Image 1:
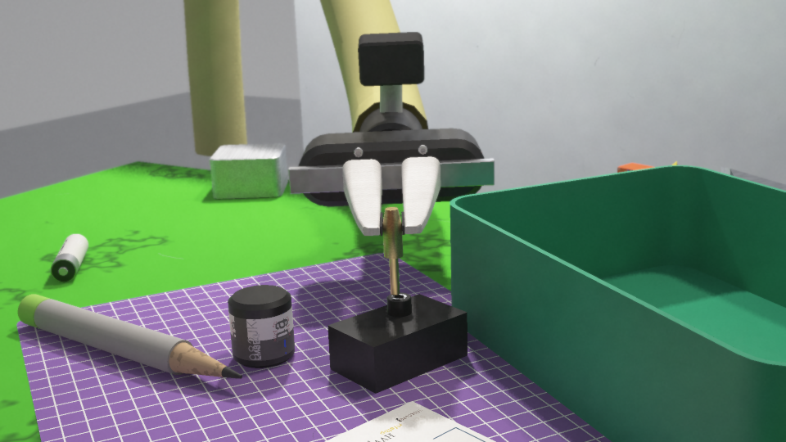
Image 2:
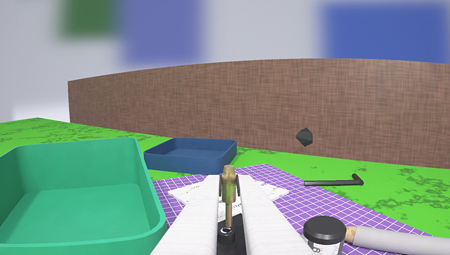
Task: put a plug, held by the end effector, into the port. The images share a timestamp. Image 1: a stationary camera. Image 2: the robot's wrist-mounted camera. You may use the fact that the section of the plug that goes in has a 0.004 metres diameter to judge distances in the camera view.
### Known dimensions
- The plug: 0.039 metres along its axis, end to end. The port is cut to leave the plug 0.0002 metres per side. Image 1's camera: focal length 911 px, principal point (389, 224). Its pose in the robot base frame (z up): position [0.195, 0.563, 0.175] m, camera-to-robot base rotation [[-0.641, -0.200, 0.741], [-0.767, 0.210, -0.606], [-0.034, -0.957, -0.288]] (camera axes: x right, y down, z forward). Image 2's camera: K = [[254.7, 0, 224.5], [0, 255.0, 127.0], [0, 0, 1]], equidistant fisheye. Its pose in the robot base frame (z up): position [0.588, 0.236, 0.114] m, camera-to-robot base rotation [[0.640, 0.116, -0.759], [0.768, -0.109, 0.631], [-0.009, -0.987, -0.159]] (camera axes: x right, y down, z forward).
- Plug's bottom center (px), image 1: (395, 294)
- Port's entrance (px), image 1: (399, 296)
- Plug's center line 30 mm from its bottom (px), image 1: (392, 229)
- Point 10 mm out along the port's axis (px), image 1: (398, 275)
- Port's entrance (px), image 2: (226, 230)
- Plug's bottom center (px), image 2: (228, 226)
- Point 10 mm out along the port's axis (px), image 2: (225, 216)
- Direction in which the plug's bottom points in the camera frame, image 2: [0.00, 0.99, 0.16]
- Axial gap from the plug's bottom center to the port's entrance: 1.9 mm
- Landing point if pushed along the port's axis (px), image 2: (228, 228)
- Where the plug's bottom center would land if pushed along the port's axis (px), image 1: (395, 298)
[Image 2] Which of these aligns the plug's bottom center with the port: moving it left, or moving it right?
Left
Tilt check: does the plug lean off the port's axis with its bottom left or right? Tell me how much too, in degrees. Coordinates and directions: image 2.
Left, 1 deg
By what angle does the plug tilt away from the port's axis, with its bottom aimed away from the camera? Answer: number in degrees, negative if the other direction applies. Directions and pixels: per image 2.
0
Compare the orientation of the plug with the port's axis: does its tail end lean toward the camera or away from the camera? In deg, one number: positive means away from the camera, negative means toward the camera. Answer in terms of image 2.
0
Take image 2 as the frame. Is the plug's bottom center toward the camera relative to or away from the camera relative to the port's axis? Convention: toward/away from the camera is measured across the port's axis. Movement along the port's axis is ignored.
Away
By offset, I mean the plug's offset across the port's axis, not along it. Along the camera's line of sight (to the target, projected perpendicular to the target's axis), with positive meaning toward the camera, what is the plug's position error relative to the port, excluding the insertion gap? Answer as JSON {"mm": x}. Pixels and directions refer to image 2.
{"mm": -1.9}
